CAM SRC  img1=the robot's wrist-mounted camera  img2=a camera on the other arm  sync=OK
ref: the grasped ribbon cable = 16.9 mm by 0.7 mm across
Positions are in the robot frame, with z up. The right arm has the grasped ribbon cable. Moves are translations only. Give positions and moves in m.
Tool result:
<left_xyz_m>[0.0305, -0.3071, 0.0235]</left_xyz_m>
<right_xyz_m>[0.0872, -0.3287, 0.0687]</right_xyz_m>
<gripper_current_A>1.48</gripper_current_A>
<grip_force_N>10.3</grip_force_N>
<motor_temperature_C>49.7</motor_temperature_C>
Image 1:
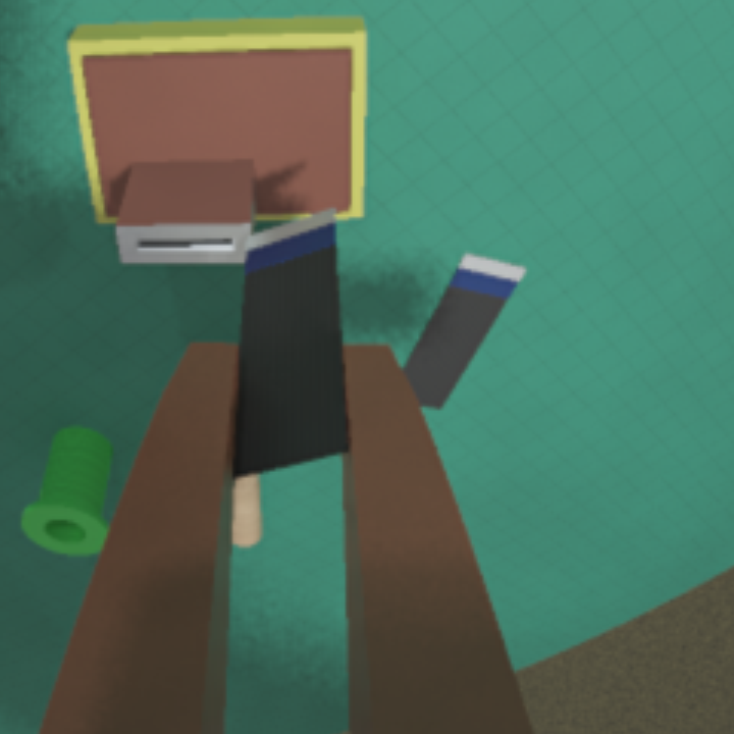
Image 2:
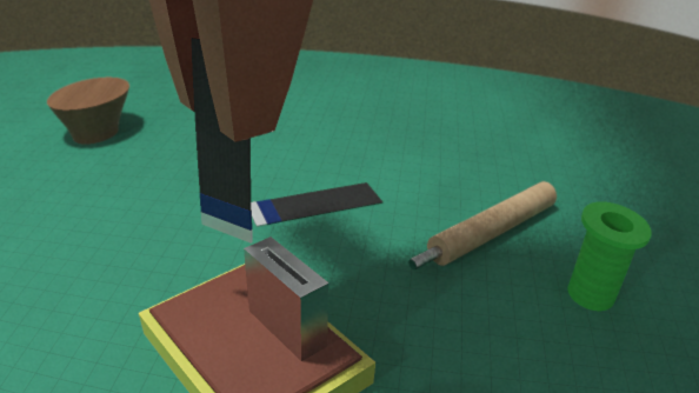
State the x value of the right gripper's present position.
0.0872

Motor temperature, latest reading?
49.7 C
